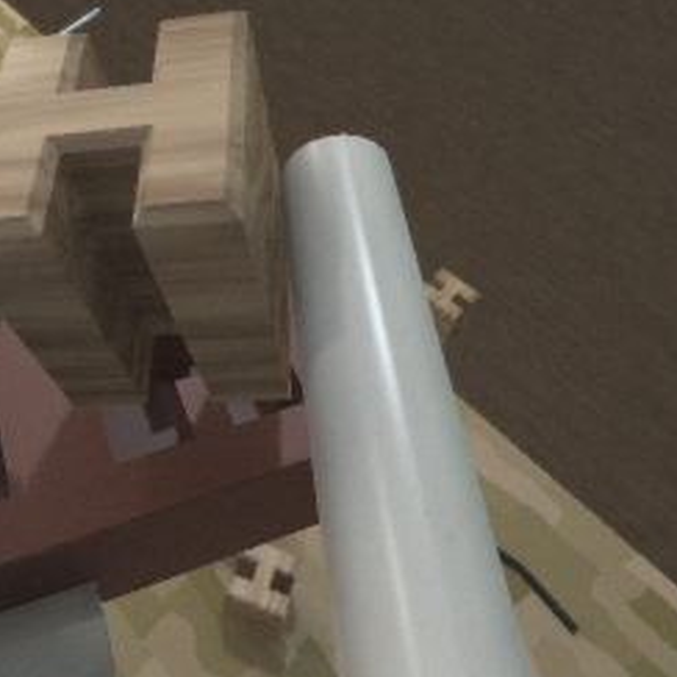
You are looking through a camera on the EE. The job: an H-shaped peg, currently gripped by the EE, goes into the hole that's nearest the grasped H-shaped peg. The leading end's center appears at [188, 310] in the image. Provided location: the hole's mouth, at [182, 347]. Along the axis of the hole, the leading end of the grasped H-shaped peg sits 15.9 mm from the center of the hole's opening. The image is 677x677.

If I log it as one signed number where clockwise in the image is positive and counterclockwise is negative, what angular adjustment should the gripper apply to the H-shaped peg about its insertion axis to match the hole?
-23°
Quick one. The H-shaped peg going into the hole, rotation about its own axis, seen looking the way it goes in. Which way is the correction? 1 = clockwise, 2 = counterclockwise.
2
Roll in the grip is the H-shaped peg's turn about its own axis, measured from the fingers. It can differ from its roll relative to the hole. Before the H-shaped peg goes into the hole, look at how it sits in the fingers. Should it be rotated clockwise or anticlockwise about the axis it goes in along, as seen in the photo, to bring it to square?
It should be rotated anticlockwise.
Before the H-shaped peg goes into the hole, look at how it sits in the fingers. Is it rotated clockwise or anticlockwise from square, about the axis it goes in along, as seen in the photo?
It's rotated clockwise from square.
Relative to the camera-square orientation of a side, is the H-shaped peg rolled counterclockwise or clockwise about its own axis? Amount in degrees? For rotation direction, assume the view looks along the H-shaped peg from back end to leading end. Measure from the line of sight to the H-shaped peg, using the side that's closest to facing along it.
clockwise, 24°
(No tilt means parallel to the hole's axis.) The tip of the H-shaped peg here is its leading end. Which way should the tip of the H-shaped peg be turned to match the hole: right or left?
Left
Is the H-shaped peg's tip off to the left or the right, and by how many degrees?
The right, 12°
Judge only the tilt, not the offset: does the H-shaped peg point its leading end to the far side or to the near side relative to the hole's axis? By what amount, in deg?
far side, 4°
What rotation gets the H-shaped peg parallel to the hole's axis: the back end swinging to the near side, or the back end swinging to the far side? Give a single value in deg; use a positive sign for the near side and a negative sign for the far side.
-4
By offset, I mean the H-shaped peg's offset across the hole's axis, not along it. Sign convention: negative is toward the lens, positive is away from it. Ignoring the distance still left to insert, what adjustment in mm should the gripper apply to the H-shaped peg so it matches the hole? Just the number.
4.8
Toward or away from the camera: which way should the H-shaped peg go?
Away from the camera
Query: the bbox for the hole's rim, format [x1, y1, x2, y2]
[73, 254, 300, 462]
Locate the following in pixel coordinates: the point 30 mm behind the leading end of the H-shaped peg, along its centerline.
[120, 151]
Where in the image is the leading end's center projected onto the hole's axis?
[181, 279]
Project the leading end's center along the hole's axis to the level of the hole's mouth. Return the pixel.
[189, 377]
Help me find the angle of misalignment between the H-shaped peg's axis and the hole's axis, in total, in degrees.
13°
